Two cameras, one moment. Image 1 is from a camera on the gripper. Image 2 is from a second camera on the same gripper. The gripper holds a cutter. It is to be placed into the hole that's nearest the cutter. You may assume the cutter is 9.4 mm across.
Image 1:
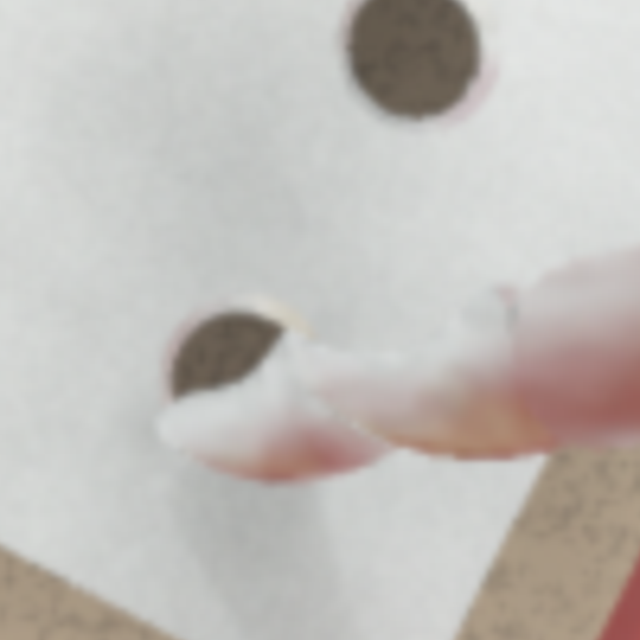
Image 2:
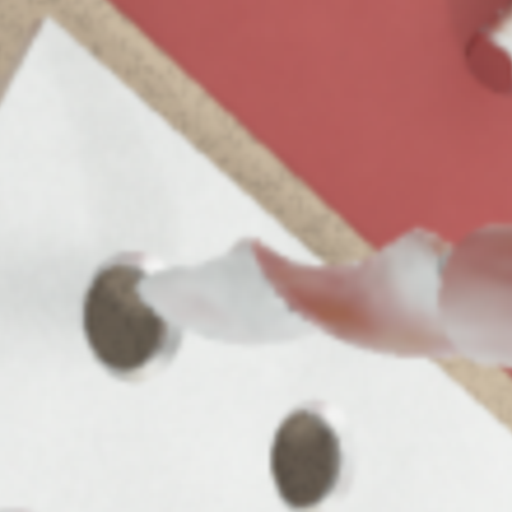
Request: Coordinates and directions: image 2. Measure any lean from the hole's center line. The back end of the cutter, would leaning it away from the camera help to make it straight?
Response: Yes
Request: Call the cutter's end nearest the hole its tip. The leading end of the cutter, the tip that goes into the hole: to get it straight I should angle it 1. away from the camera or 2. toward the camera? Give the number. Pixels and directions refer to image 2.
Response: 2
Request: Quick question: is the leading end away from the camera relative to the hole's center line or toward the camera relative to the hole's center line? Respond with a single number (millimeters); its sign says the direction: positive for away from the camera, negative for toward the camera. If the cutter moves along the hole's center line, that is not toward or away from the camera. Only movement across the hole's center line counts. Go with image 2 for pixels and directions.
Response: +3
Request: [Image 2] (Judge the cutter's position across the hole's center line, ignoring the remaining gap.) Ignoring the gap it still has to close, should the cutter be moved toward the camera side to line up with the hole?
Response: Yes
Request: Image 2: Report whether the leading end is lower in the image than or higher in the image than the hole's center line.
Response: higher
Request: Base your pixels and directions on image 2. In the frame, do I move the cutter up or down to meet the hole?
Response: down
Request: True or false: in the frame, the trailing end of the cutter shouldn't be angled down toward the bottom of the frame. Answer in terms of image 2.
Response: True
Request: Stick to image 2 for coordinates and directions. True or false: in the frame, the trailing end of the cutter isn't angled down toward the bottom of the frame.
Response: False
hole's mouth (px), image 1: (244, 382)
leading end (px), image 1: (220, 420)
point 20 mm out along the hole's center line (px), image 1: (329, 376)
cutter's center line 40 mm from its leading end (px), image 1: (552, 361)
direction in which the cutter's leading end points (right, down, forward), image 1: [-0.41, 0.08, 0.91]
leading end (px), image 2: (182, 288)
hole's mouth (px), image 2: (134, 317)
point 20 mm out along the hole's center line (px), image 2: (286, 308)
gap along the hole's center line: 4 mm
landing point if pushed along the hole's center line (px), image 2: (157, 290)
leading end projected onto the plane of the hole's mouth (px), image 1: (207, 421)
